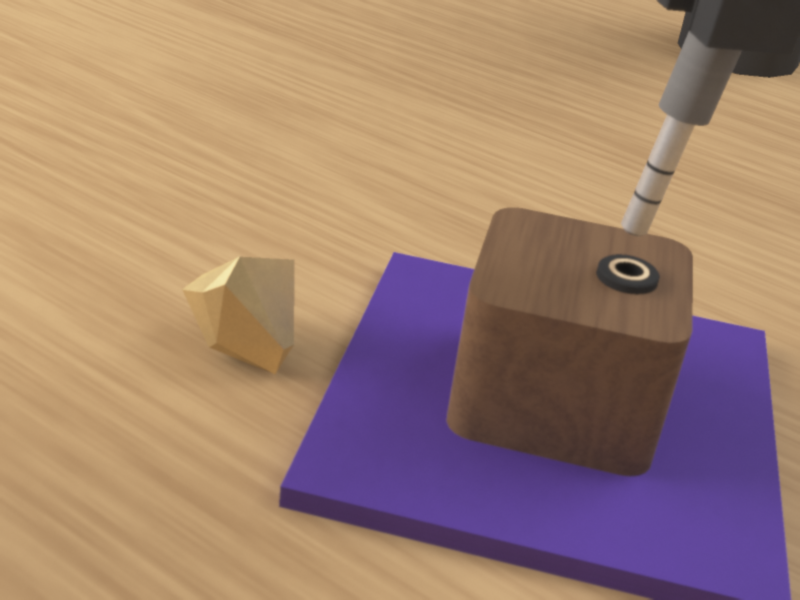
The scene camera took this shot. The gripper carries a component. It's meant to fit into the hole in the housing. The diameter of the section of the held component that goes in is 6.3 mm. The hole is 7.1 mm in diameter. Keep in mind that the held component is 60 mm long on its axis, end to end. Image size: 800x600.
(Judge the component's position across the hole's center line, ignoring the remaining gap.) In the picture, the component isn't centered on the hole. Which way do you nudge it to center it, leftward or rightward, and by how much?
Rightward, 1.4 mm
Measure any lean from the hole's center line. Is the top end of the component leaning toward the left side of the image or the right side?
Right side
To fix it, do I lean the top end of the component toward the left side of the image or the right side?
Left side
